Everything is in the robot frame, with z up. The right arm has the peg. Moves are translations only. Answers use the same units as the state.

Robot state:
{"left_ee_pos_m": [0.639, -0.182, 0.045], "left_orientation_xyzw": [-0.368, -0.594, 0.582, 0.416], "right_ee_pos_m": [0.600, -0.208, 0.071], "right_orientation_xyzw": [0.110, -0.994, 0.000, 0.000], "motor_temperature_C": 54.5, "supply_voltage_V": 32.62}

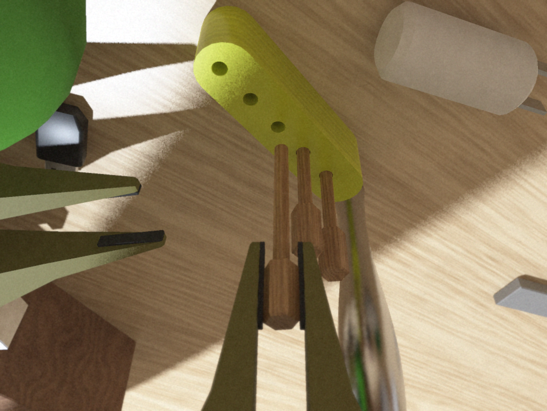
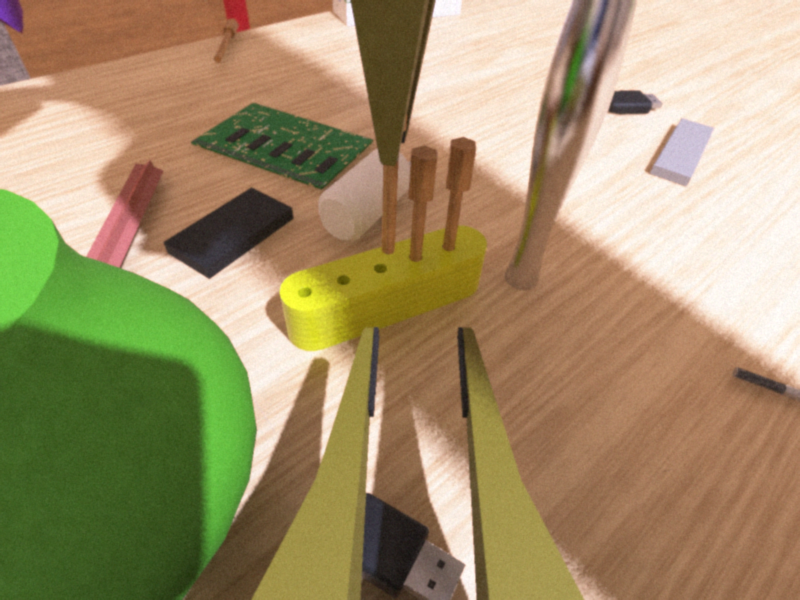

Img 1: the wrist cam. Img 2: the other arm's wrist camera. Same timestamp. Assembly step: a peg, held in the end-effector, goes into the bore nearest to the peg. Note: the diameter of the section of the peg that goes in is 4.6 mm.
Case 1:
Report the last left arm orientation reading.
[-0.368, -0.594, 0.582, 0.416]

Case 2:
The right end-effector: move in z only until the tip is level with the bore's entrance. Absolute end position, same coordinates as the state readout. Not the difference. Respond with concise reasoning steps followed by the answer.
Now at [0.600, -0.208, 0.071]
Move by [0.000, 0.000, -0.008]
x: 0.600 + 0.000 = 0.600
y: -0.208 + 0.000 = -0.208
z: 0.071 - 0.008 = 0.063
So: [0.600, -0.208, 0.063]
